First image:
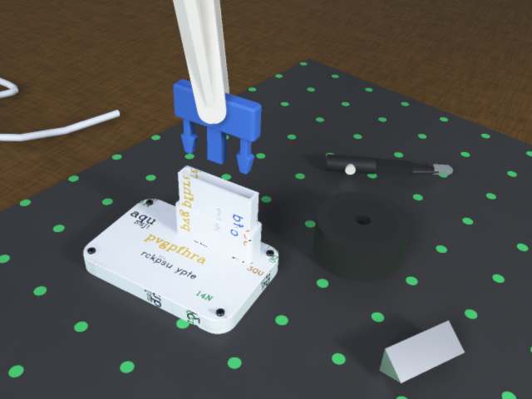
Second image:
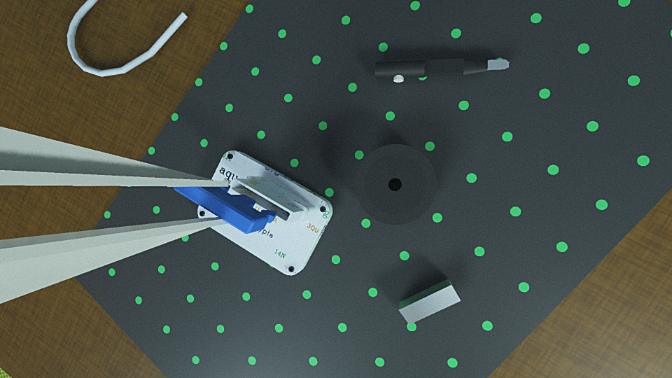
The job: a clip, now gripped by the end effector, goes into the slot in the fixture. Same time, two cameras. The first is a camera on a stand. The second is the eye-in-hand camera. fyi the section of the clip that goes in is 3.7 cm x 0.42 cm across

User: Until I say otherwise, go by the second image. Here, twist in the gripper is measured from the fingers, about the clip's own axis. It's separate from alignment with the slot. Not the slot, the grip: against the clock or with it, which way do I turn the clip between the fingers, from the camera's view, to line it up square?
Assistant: against

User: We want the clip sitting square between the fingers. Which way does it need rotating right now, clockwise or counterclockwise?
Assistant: It needs rotating counterclockwise, by 28.3°.
